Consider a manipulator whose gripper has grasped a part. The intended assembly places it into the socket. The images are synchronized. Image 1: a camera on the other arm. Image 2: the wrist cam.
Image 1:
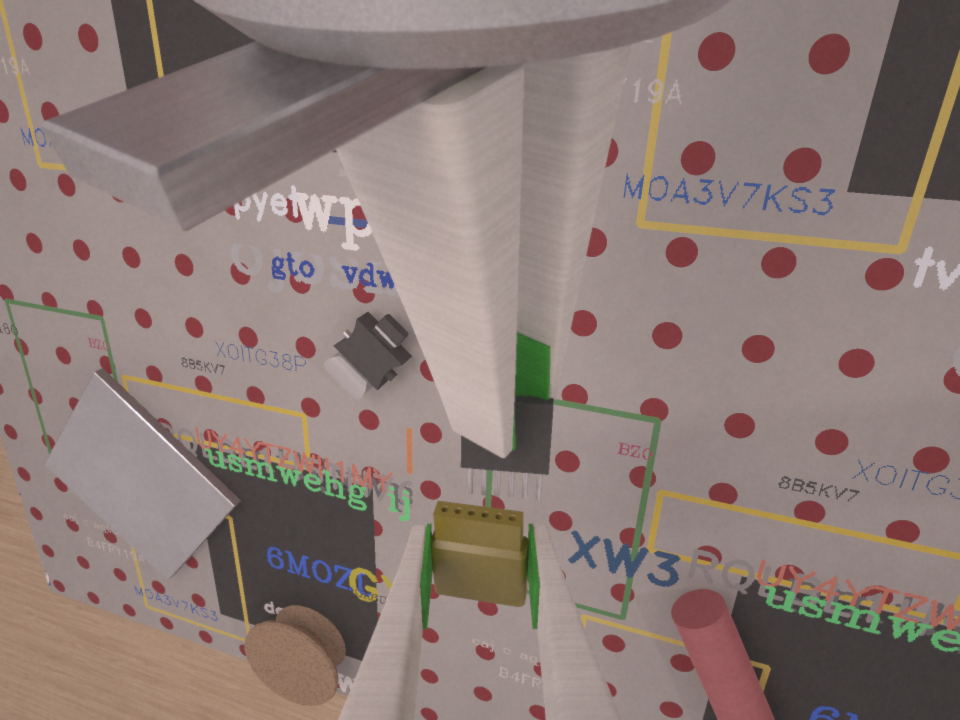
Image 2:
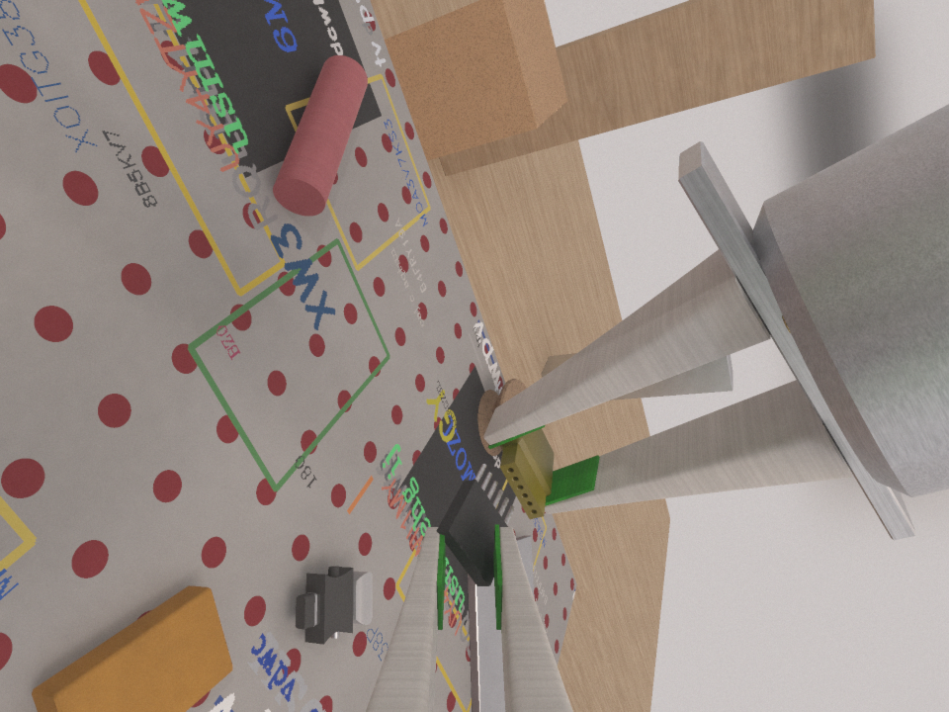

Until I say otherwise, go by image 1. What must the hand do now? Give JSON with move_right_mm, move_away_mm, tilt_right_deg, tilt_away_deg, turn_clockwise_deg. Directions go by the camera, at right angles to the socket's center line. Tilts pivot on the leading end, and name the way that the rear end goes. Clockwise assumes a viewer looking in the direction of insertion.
{"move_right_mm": -6.6, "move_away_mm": -3.7, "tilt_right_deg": -3, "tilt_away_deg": -14, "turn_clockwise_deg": 4}
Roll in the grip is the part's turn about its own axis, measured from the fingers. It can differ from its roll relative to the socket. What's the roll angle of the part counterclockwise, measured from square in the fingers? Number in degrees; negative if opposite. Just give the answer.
33
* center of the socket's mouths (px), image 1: (478, 513)
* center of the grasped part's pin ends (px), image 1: (503, 495)
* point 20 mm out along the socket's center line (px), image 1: (476, 454)
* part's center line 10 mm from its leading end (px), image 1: (505, 461)
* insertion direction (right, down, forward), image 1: [0.03, 0.83, 0.55]
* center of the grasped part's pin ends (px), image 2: (498, 486)
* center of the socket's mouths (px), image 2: (522, 491)
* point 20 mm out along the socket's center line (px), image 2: (515, 541)
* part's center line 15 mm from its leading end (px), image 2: (480, 524)
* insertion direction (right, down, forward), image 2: [0.17, -0.50, 0.85]
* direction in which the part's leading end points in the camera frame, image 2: [0.38, -0.56, 0.74]
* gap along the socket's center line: 2.3 mm
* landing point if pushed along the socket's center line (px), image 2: (499, 481)
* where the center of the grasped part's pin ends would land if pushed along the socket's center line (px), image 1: (503, 502)
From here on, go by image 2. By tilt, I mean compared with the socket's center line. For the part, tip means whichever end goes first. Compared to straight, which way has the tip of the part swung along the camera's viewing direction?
Toward the camera
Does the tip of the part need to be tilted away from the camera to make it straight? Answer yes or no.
yes
